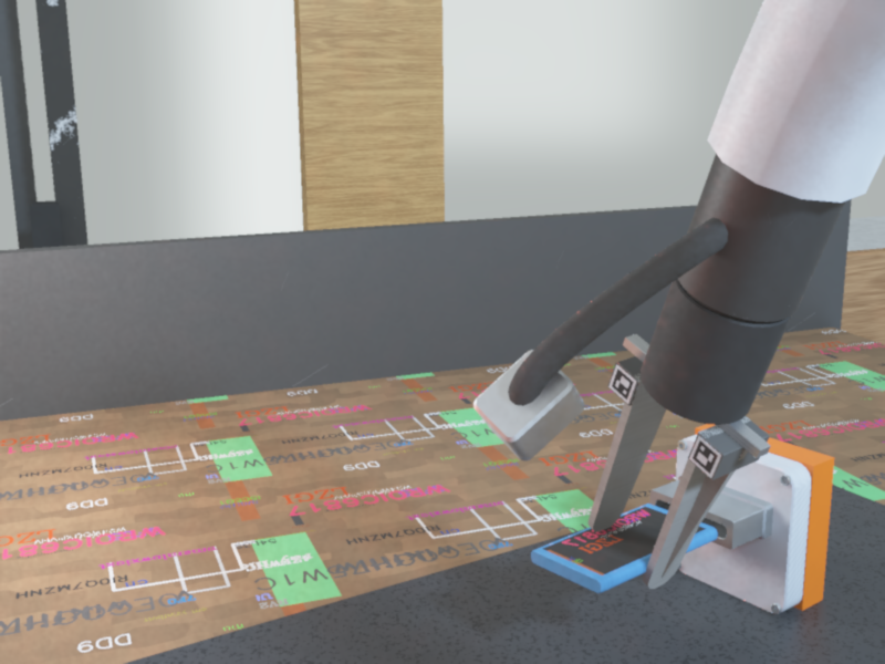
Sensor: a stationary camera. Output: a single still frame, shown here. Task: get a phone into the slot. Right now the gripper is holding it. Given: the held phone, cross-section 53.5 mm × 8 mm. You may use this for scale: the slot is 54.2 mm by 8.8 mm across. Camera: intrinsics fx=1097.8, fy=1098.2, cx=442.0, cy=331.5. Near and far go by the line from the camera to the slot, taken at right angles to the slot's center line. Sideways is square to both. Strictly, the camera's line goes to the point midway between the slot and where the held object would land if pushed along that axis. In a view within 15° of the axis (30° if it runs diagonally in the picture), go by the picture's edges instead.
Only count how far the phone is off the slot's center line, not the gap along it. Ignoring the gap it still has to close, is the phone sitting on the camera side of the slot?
Yes

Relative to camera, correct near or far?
Far

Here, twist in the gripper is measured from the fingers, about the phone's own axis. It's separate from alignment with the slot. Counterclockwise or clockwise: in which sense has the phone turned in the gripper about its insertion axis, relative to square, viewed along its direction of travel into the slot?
Counterclockwise

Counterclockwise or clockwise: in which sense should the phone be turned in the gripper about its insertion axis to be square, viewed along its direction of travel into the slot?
Clockwise

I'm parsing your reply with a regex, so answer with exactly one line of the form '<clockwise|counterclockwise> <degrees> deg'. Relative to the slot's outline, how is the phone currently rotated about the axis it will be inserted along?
counterclockwise 2 deg

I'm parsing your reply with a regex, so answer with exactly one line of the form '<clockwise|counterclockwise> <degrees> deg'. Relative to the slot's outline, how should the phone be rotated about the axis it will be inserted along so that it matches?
clockwise 2 deg
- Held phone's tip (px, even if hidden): [680, 521]
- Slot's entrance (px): [689, 518]
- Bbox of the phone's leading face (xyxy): [646, 504, 716, 538]
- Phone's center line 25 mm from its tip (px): [652, 533]
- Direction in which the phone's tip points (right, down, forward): [0.78, -0.18, 0.60]
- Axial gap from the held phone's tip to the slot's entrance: 23.1 mm
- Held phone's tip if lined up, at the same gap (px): [664, 529]
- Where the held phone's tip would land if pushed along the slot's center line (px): [705, 510]
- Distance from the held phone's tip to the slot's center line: 14.8 mm
